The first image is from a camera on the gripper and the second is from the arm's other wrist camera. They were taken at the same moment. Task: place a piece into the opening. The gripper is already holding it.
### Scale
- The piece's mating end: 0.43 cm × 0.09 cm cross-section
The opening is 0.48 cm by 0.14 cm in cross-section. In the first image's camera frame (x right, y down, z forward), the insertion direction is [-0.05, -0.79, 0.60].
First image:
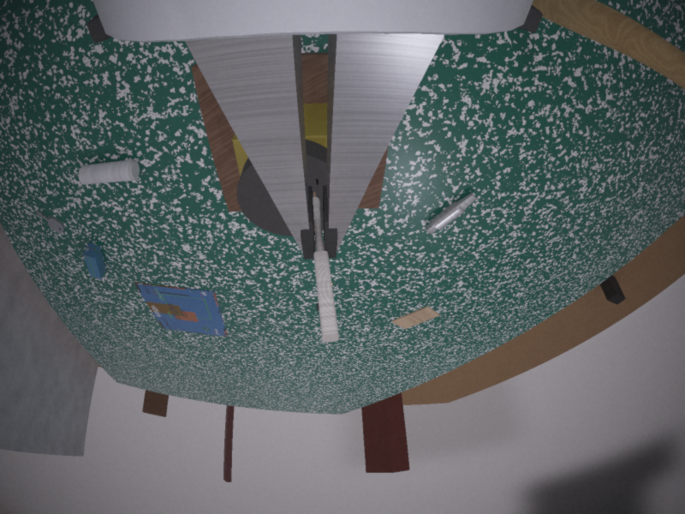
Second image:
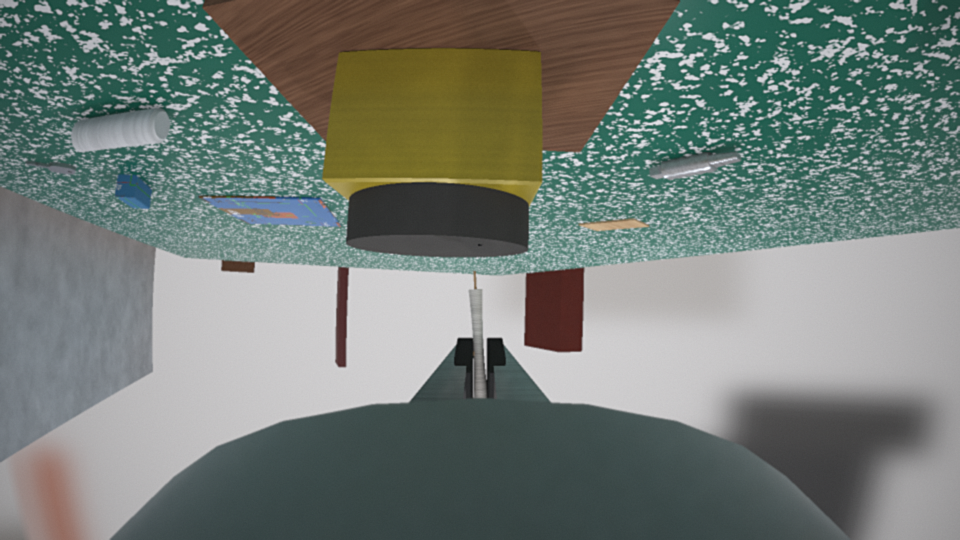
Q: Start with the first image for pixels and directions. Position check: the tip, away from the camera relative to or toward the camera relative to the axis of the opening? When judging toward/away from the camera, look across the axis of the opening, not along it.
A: away
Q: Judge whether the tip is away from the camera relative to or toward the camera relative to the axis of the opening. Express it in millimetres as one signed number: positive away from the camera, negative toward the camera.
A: 1.6
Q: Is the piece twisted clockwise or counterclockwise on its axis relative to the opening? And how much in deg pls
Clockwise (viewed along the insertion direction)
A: Can't tell exactly from this view: probably between 25 degrees clockwise and 16 degrees counterclockwise. A closer look or another angle would help.
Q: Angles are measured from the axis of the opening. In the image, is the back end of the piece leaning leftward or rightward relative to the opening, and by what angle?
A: Rightward, 5°
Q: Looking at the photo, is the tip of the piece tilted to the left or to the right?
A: To the left.
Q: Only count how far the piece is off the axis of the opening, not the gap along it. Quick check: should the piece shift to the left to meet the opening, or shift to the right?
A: It should shift to the right.
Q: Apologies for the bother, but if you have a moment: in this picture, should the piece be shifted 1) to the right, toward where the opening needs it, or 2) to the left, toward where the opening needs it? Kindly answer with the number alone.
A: 1
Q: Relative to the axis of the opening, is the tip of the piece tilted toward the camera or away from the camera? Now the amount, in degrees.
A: away, 1 degree
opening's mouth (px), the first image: [317, 182]
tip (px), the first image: [314, 194]
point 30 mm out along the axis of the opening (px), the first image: [316, 219]
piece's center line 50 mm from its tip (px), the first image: [322, 266]
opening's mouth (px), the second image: [480, 245]
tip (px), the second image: [474, 271]
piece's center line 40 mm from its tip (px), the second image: [480, 386]
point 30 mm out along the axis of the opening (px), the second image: [477, 333]
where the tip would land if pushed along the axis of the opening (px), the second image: [475, 245]
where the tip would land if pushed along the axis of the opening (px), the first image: [314, 184]
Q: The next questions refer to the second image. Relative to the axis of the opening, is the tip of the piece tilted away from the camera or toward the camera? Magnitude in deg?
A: away, 1 degree
